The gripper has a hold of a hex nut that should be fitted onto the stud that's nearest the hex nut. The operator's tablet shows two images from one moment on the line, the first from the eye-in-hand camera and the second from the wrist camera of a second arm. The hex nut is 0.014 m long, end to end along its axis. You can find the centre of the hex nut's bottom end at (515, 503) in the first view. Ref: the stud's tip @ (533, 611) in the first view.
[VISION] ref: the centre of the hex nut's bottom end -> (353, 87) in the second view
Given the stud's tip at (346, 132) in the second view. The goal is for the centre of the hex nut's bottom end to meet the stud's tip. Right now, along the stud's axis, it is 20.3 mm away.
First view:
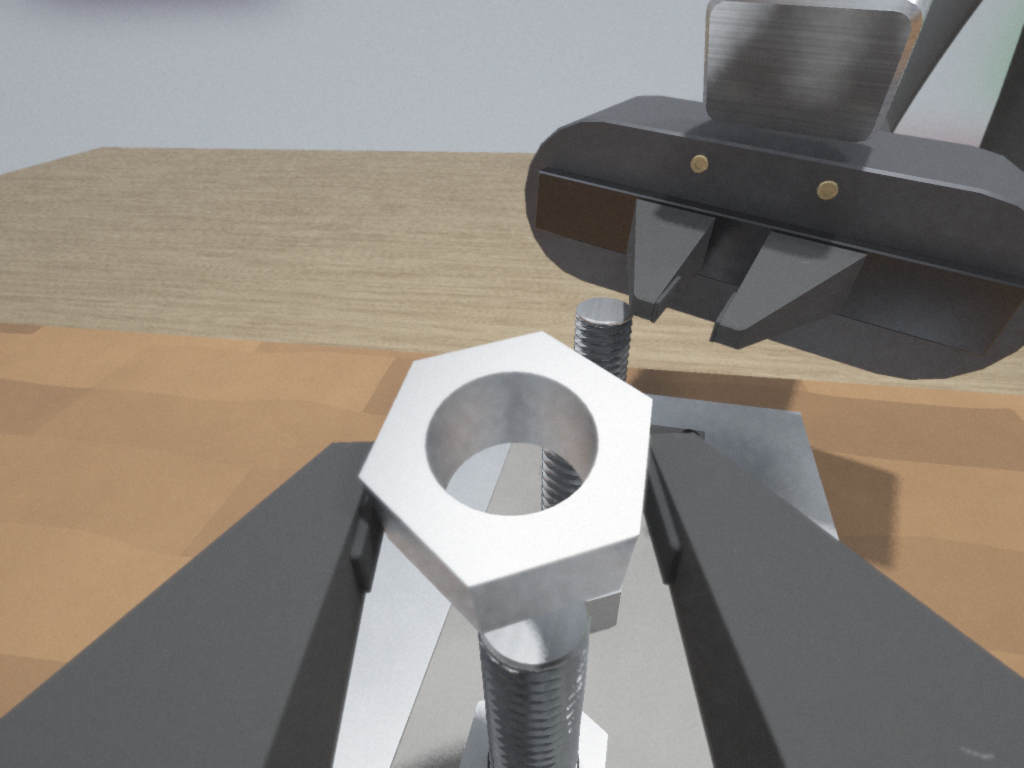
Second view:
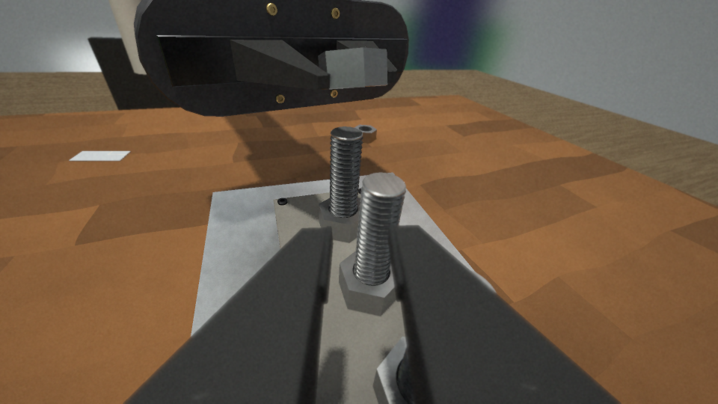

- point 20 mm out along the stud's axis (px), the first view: (533, 509)
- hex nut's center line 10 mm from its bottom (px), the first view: (512, 456)
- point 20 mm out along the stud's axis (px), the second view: (349, 88)
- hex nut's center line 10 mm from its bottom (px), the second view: (352, 62)
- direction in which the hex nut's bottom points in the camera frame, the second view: [0.06, 0.92, 0.38]
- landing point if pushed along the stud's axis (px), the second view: (351, 132)
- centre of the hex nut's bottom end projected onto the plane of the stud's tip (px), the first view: (518, 607)
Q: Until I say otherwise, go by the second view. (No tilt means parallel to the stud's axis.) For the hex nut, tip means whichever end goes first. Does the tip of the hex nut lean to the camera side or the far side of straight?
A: It leans to the camera side, by 13°.
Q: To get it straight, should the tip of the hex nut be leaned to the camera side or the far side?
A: Lean it 13° to the far side.
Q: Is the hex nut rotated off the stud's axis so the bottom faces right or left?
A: right
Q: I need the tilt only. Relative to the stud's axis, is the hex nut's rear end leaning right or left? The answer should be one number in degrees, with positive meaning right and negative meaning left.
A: -8
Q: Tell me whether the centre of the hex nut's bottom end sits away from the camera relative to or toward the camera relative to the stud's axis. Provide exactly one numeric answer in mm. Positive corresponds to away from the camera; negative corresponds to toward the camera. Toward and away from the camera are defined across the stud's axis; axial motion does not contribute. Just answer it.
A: 1
